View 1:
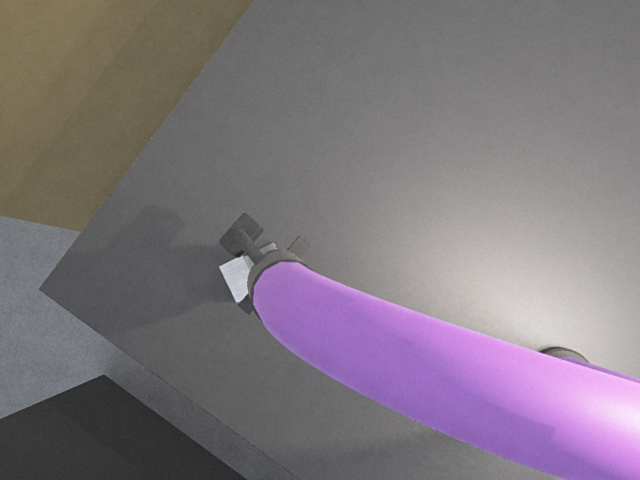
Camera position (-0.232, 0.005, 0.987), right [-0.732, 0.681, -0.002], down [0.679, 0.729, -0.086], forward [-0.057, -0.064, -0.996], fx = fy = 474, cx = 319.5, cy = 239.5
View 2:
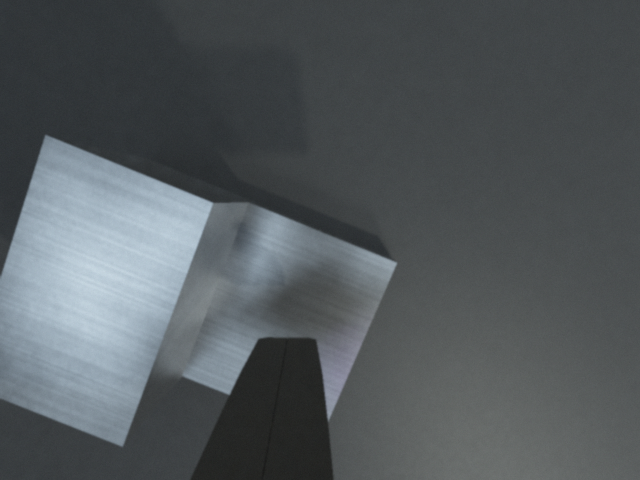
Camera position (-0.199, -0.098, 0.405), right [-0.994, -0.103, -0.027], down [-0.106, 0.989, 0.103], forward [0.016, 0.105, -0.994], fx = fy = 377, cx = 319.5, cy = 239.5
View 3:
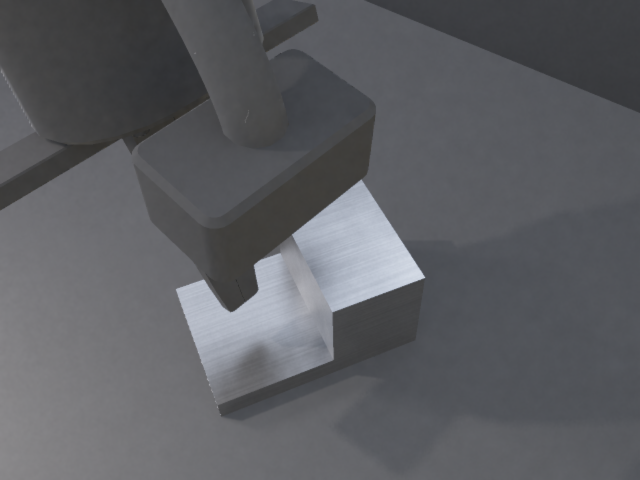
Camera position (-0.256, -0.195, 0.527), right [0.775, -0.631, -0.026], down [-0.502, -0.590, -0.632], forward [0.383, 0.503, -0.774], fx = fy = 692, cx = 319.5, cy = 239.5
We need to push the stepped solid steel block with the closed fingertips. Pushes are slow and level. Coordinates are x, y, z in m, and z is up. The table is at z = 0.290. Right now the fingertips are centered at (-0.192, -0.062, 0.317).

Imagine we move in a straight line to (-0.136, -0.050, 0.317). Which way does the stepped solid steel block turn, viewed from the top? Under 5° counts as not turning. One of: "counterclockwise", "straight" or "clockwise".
clockwise

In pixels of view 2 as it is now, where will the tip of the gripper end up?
(58, 365)
